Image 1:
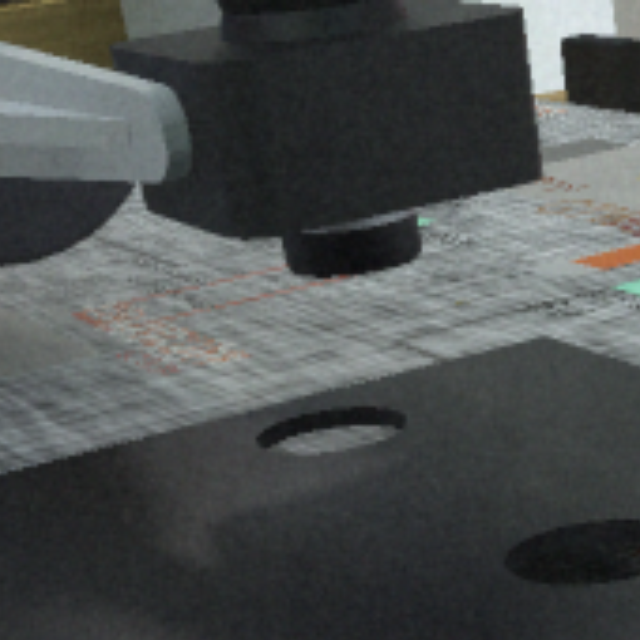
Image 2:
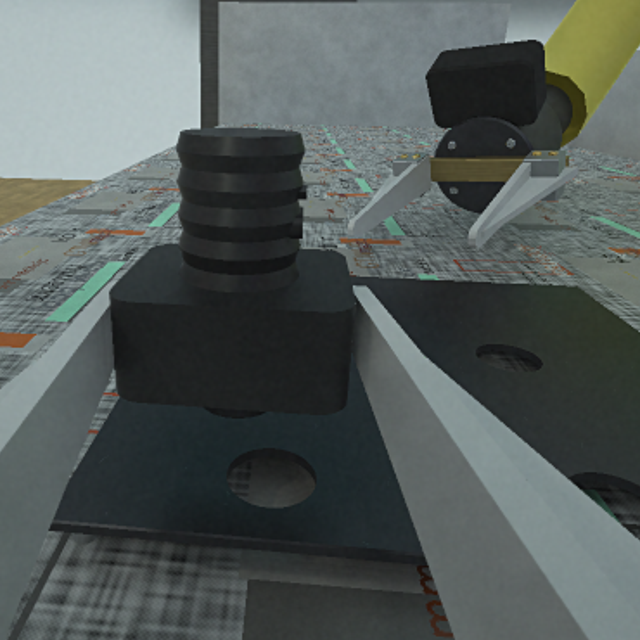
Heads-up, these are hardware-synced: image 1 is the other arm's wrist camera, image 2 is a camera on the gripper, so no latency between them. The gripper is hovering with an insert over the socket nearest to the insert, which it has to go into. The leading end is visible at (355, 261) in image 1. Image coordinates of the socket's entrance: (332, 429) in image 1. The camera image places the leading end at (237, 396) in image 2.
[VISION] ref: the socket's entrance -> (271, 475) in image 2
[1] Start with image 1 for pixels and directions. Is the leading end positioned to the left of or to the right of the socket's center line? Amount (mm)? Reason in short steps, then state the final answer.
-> Leading end at (355, 261), socket at (332, 429)
Gap along the axis ≈ 19.3 mm
Pushed straight in, it lands at (382, 415)
Its miss has a component of 52.0 px right
Scale that way ≈ 7.8 px/mm
Offset = 52.0 / 7.8 = 6.7 mm
Answer: 6.7 mm right
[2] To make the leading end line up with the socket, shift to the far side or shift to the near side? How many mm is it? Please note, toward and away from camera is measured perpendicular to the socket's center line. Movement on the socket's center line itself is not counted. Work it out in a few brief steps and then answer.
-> Image 1: leading end at (355, 261), socket at (332, 429)
Image 2: leading end at (237, 396), socket at (271, 475)
Let g be the gap along the axis, d the offset away from image 1's camera, and s the offset to the right in image 1
s ≈ 6.7 mm
In image 1 it looks 19.4 mm out along the axis: 0.96 g + 0.26 d = 19.4
In image 2 it looks 15.0 mm out along the axis: 0.78 g - 0.57 d + 0.26 s = 15.0
Solving: g = 19.3 mm, d = 3.2 mm
Answer: 3.2 mm to the near side
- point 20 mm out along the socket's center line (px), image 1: (301, 268)
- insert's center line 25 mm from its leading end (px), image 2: (239, 280)
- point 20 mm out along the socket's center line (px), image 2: (274, 394)
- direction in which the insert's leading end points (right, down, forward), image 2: [-0.01, 0.94, 0.34]
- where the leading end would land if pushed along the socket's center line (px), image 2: (236, 474)
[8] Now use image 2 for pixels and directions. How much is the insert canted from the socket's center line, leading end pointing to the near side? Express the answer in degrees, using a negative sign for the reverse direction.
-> 0
